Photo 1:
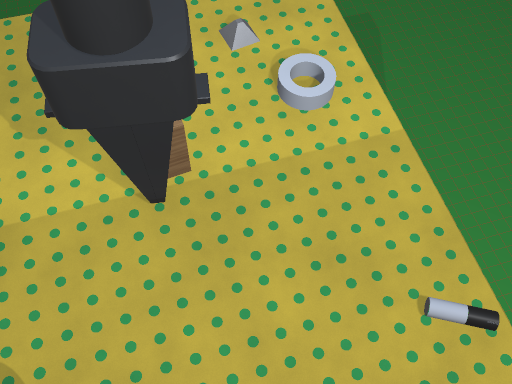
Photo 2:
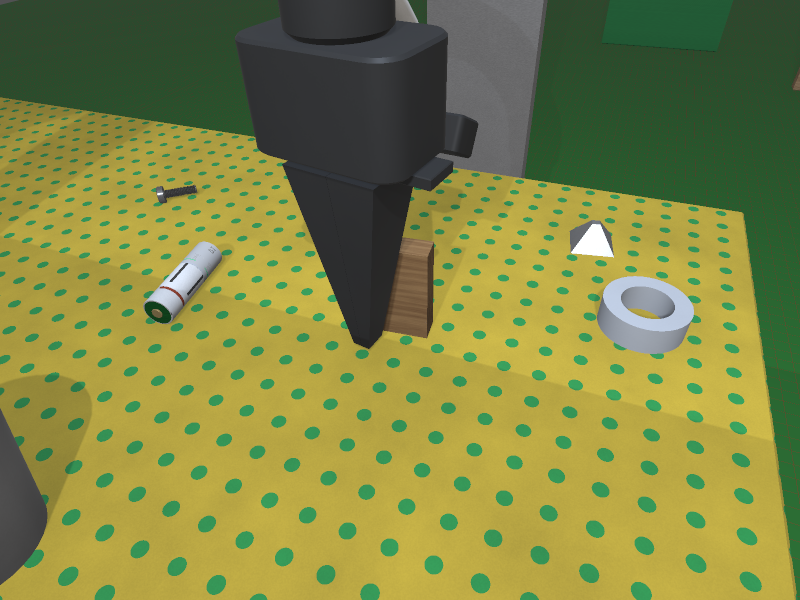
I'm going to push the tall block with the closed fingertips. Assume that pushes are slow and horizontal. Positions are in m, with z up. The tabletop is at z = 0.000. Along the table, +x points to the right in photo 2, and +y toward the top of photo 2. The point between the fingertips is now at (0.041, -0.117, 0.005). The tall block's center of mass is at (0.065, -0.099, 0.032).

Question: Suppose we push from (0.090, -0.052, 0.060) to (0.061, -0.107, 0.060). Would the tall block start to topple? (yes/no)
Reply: yes
